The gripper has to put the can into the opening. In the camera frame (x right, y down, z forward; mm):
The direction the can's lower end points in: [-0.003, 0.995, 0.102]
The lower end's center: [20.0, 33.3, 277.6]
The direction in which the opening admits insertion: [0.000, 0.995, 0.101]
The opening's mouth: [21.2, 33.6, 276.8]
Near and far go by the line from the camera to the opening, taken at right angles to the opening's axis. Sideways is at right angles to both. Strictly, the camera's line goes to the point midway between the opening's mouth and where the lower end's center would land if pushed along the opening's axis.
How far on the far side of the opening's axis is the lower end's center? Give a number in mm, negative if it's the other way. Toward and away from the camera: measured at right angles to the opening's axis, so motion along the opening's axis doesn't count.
0.8
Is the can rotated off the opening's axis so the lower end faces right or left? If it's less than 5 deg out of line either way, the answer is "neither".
neither
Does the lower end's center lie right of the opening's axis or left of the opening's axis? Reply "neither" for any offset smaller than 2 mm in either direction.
neither
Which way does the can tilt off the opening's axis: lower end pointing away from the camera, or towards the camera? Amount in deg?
0 deg
